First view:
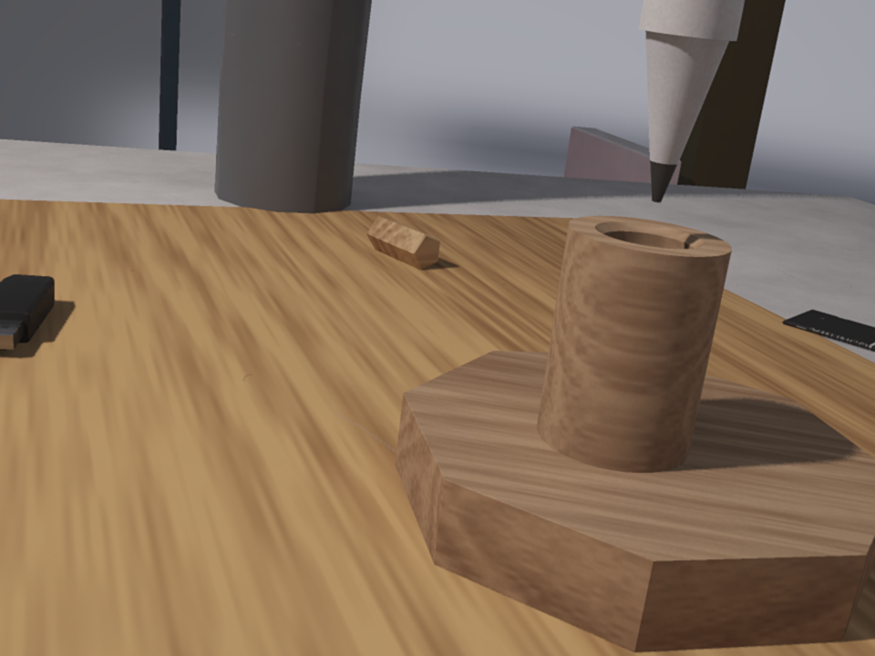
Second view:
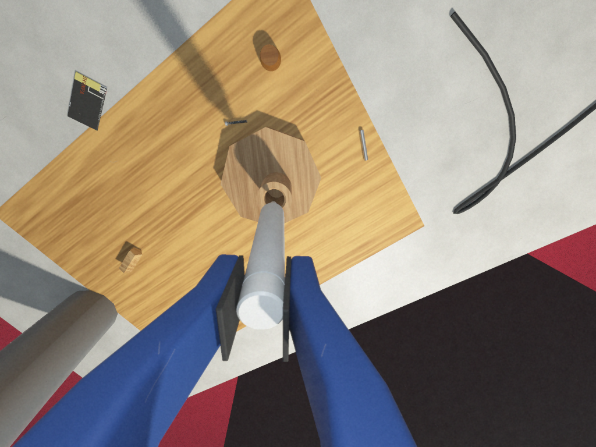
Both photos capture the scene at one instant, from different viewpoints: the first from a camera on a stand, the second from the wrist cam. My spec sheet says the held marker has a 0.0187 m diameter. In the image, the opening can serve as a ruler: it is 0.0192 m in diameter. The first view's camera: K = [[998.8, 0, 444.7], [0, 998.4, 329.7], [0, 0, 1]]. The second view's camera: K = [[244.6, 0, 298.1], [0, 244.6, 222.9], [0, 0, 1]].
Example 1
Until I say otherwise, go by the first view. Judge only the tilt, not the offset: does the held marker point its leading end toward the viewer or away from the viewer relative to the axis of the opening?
away
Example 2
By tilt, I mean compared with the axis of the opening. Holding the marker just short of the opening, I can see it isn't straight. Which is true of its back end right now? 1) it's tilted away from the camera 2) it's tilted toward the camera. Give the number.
2
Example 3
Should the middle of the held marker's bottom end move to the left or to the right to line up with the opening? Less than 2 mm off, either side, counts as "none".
none
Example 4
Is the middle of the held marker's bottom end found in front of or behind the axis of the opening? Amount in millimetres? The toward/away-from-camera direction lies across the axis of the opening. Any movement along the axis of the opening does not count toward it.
0.0 mm
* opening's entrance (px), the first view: (649, 234)
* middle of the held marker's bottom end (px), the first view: (656, 201)
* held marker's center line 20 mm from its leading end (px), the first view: (674, 102)
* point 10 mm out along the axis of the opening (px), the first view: (658, 186)
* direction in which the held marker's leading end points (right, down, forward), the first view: [-0.11, 0.93, 0.34]
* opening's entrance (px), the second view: (274, 199)
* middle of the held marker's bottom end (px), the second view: (273, 201)
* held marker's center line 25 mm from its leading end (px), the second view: (272, 210)
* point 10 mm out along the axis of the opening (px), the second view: (273, 202)
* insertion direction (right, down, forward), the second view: [-0.03, -0.38, 0.92]
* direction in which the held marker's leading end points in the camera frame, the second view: [-0.06, -0.38, 0.92]
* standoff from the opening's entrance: 7.0 mm
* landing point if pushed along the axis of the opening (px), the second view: (274, 199)
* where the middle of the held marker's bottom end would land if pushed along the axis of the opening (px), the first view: (650, 235)
